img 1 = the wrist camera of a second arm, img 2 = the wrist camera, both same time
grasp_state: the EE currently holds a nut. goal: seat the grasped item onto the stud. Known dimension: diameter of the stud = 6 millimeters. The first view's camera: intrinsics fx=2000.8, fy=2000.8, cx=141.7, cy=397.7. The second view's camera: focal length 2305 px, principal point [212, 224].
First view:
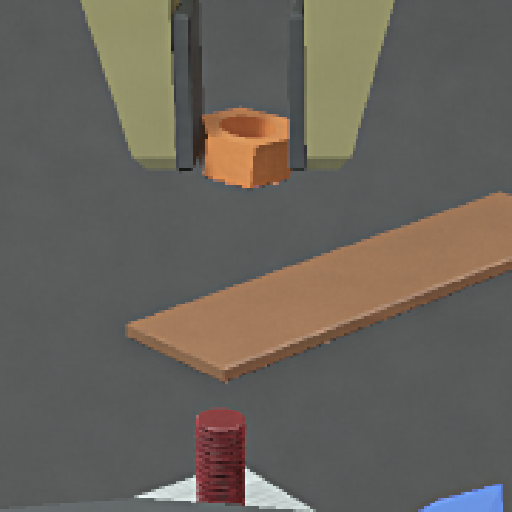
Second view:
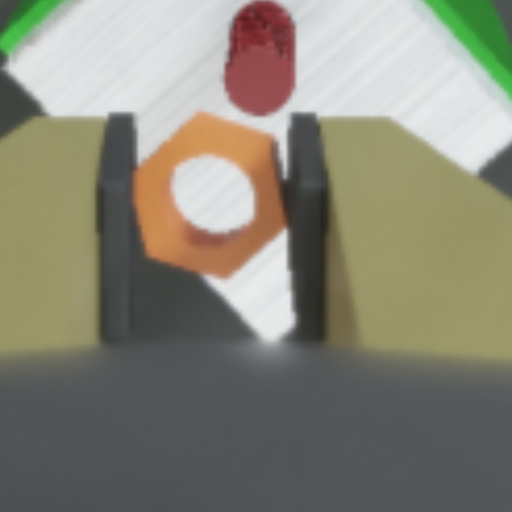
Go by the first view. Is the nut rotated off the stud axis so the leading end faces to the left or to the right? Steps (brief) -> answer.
Leading end at [243, 169]
10 mm back along its center line: [252, 84]
If it were straight, that would be at [244, 81]
The difference has a component of 8.2 px to the right
At about 9.25 px/mm, that's 8.2 / 9.25 = 0.9 mm
Its tail end leans asin(0.9 / 10) = 5° that way, so its leading end points to the left
=> Left
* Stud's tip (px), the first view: [220, 418]
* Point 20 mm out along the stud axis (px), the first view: [221, 259]
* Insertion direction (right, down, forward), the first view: [0.01, 0.90, 0.44]
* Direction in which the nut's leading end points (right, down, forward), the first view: [-0.07, 0.86, 0.50]
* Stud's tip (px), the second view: [259, 82]
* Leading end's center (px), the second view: [217, 187]
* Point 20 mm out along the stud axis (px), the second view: [254, 142]
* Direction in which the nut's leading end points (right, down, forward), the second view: [0.13, -0.22, 0.97]
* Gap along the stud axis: 30.6 mm
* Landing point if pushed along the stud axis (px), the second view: [230, 88]
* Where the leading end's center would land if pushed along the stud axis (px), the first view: [241, 417]
